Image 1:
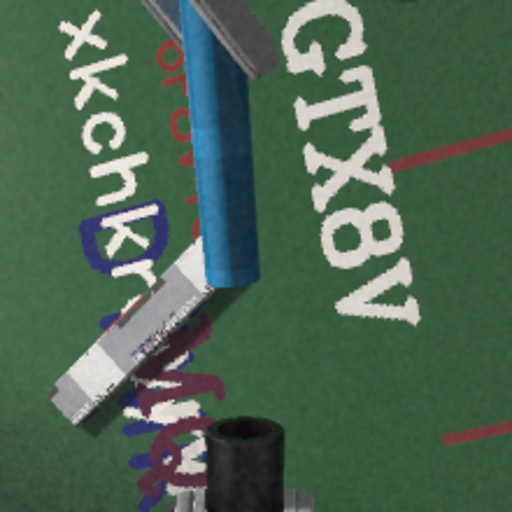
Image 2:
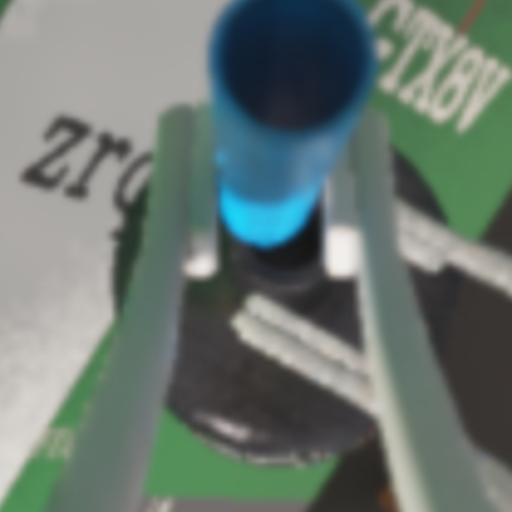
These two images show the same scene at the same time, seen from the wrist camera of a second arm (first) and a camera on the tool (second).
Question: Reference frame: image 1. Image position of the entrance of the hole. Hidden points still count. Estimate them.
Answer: x=245, y=429
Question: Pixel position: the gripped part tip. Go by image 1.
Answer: x=233, y=280
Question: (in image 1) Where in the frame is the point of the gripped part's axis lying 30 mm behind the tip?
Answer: x=215, y=57
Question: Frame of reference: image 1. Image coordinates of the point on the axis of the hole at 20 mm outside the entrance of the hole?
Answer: x=245, y=306
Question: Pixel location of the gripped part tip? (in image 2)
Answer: x=265, y=199
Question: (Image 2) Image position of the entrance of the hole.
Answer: x=288, y=230
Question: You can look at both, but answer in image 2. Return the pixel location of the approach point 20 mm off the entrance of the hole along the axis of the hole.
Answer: x=290, y=198
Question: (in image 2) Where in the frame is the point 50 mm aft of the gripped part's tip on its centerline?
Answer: x=276, y=139
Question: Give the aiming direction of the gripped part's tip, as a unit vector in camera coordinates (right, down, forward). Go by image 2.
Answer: [-0.02, 0.13, 0.99]
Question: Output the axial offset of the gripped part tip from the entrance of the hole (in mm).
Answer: 23.7 mm
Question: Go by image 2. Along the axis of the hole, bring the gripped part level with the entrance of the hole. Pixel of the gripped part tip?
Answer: x=265, y=238
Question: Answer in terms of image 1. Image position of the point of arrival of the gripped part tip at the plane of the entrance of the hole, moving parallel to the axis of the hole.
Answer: x=233, y=425
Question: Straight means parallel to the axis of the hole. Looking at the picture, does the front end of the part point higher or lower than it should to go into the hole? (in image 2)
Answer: higher
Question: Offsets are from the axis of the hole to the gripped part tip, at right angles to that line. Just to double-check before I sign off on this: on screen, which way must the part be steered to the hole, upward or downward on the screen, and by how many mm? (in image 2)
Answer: Upward, 0.9 mm
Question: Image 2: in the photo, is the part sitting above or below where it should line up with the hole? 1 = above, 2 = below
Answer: 2
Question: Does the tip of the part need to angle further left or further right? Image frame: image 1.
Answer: Further left
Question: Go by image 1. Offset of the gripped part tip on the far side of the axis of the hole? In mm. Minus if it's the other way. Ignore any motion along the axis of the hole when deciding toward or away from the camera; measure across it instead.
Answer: 1.8
